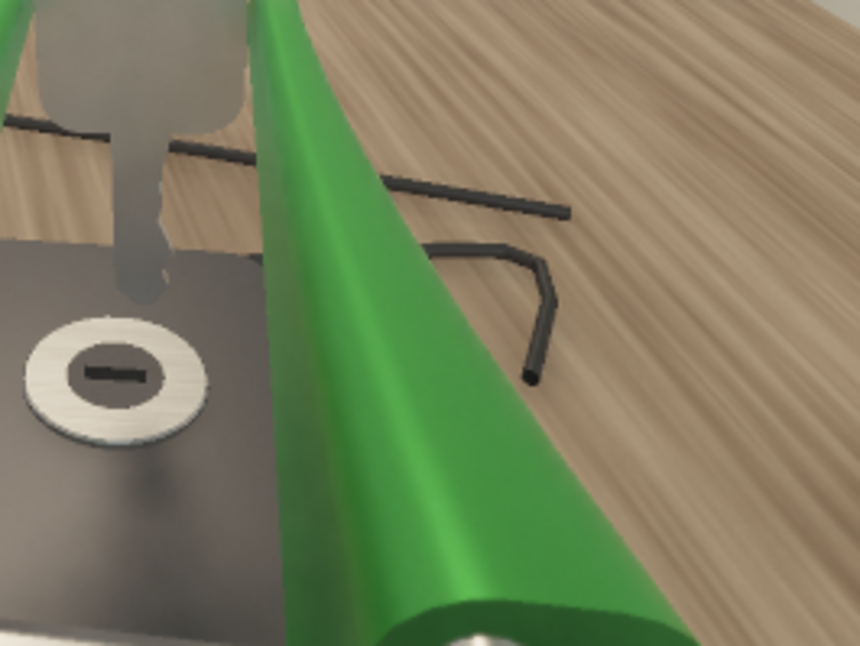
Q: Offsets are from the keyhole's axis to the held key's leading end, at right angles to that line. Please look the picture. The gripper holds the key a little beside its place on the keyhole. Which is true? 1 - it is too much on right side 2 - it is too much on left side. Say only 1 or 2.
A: 1
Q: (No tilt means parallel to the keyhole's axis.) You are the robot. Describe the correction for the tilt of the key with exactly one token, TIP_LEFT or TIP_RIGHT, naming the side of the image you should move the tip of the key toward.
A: TIP_LEFT
